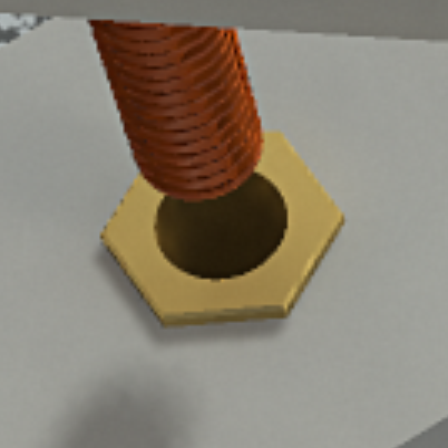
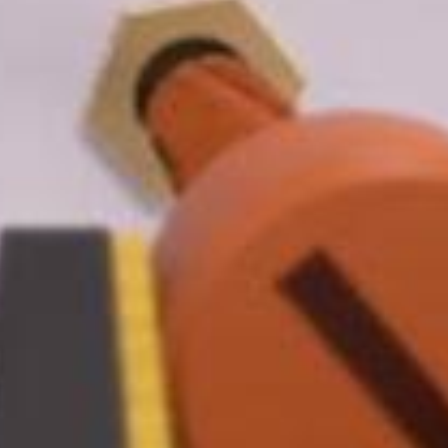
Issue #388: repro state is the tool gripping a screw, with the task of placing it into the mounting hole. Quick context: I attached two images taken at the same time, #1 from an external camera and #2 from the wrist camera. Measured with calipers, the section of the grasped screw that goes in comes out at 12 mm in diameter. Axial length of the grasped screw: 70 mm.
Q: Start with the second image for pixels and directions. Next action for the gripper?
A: It's lined up and straight, so slide it straight in.
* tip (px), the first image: (199, 147)
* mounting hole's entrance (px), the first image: (221, 222)
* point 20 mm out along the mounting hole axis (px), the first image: (185, 101)
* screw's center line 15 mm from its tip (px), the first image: (171, 52)
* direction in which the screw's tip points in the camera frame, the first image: [0.05, 0.42, 0.91]
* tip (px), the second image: (211, 120)
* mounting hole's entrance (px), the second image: (195, 97)
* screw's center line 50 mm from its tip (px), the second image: (318, 272)
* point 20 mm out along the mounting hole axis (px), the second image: (223, 137)
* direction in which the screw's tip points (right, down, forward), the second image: [0.00, -0.17, 0.98]
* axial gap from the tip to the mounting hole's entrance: 13 mm
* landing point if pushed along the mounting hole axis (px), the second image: (195, 96)
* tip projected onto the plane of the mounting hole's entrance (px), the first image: (221, 221)
